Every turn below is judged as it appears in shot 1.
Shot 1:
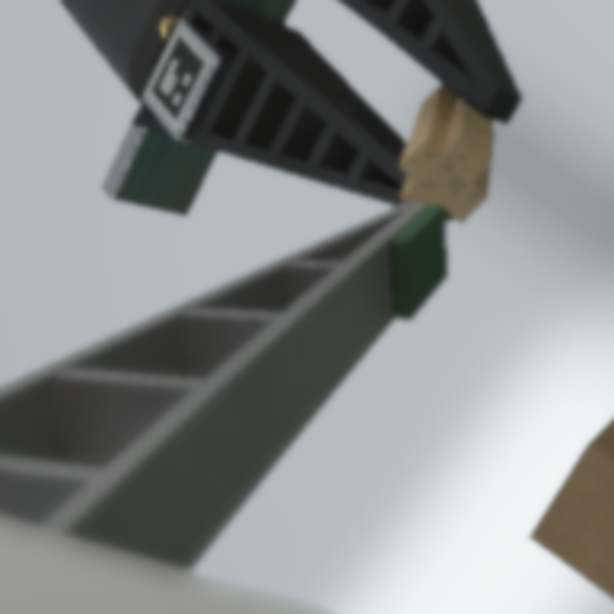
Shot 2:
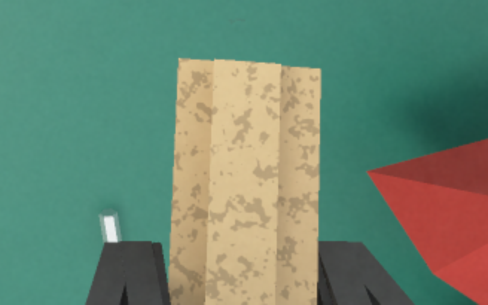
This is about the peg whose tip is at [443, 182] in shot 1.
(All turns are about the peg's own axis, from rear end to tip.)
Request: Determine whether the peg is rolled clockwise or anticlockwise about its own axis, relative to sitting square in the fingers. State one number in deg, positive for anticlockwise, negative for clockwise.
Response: -15

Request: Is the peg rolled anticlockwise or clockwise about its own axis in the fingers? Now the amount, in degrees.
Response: 15° clockwise

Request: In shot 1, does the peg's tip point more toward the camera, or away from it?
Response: toward
